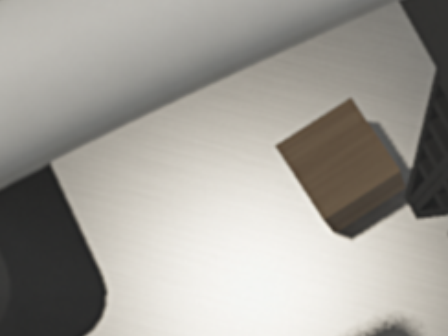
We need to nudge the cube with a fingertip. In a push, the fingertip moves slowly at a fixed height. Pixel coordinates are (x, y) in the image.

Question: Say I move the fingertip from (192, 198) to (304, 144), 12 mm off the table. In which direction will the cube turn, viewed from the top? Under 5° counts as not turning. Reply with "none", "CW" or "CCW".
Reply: CW
